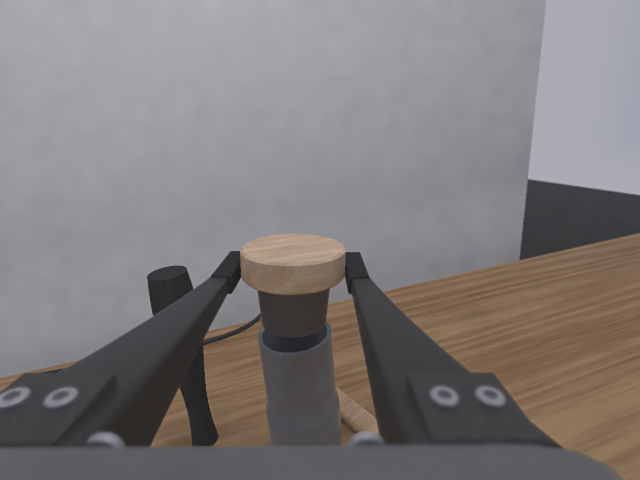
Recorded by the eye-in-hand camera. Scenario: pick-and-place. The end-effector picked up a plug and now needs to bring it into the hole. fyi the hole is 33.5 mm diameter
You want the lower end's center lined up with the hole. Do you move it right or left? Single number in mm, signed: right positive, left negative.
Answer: -0.4
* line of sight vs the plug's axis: 62°
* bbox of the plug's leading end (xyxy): [262, 306, 325, 337]
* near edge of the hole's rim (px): (296, 351)
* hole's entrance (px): (294, 332)
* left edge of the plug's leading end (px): (262, 322)
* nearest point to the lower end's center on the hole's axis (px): (292, 308)
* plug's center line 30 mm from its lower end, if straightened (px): (287, 260)
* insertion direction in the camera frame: [0.07, 0.95, 0.31]
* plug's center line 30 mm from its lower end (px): (293, 259)
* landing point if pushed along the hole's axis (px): (297, 346)
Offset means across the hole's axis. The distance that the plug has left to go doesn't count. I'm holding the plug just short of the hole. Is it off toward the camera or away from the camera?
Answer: It's off toward the camera.
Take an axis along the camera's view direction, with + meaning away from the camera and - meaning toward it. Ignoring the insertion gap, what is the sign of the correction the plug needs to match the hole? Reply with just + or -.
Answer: +
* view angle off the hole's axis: 58°
